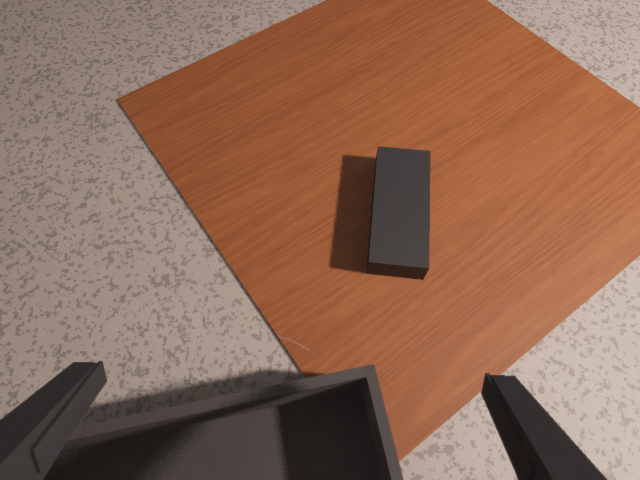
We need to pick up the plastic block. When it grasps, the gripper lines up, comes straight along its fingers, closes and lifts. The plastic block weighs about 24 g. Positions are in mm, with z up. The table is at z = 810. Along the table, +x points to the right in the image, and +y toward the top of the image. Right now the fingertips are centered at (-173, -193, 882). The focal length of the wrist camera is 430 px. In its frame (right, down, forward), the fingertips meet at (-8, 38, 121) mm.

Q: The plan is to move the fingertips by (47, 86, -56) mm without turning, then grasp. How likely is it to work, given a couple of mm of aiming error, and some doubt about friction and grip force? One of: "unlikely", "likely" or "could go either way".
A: could go either way

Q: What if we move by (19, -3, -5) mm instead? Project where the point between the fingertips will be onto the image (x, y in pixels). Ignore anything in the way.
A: (359, 390)

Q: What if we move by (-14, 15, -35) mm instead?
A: (262, 351)

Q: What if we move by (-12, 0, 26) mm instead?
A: (232, 356)

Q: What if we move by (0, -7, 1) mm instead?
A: (290, 401)

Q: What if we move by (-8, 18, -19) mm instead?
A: (272, 330)

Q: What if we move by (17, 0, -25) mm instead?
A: (349, 389)

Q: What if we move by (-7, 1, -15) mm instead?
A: (273, 381)
